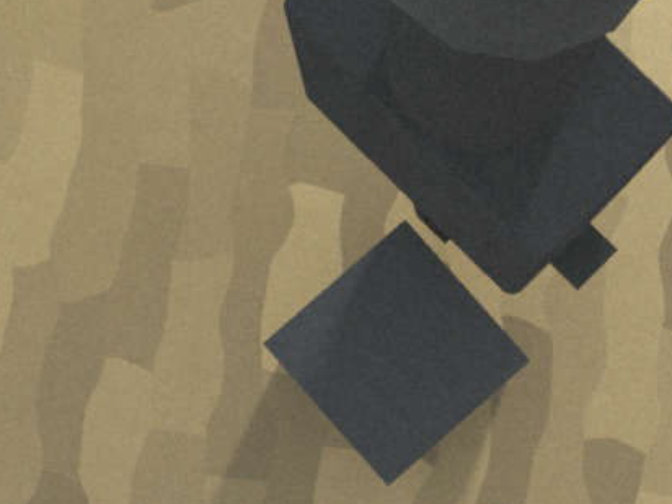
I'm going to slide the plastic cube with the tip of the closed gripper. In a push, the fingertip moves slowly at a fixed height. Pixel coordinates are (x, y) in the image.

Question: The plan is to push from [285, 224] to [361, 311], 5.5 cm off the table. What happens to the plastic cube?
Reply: It slides along with almost no turn.
